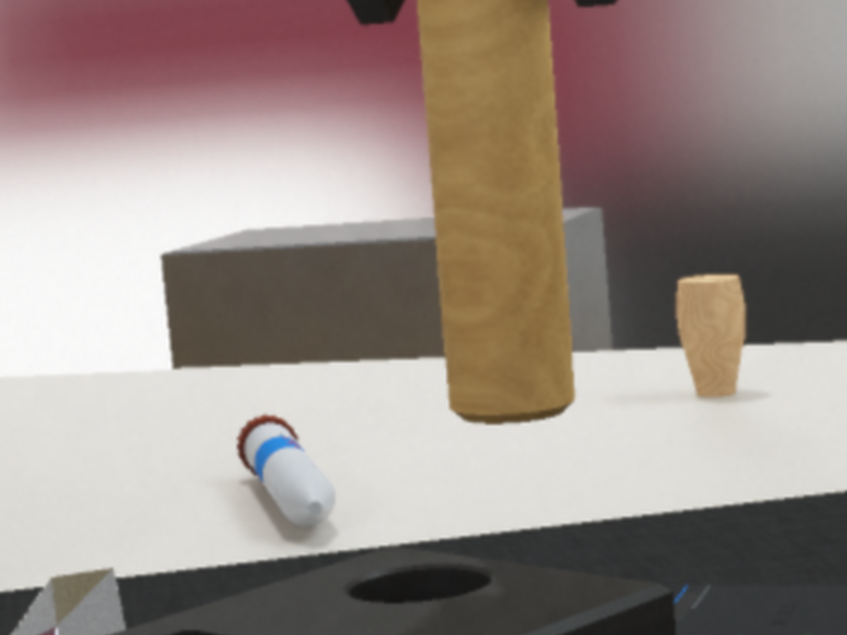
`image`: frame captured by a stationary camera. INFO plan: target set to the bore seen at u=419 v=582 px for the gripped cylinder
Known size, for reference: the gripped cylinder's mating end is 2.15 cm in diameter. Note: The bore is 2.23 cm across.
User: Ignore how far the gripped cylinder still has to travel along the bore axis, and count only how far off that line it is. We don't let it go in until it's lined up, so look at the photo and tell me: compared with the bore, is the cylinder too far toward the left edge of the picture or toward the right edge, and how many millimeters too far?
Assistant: Toward the right edge, 17.4 mm

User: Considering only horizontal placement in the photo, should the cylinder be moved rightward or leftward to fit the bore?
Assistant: It should be moved leftward.

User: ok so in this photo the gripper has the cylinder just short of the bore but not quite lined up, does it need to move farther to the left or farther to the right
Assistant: farther to the left

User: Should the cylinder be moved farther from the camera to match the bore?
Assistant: No

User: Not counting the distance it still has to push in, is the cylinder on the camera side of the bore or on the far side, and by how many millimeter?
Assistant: On the far side, 33.5 mm.
